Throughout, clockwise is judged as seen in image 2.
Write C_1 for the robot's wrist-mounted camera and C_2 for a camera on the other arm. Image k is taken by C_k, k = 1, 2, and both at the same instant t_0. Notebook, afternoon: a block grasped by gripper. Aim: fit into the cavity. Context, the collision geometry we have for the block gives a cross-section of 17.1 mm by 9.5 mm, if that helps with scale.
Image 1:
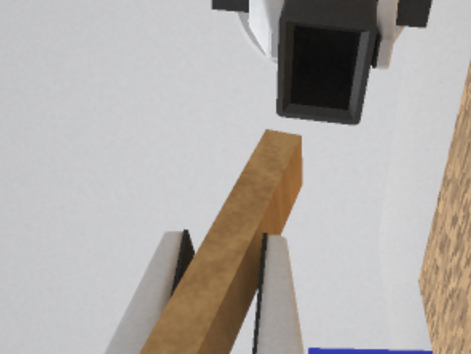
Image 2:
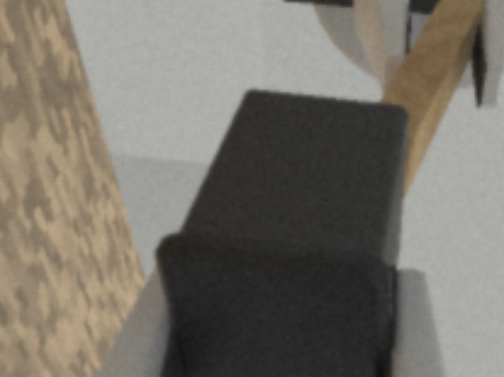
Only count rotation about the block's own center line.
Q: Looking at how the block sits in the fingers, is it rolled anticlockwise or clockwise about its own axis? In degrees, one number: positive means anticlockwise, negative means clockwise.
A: -3
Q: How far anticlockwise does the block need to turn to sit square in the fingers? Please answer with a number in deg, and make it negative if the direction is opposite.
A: 3
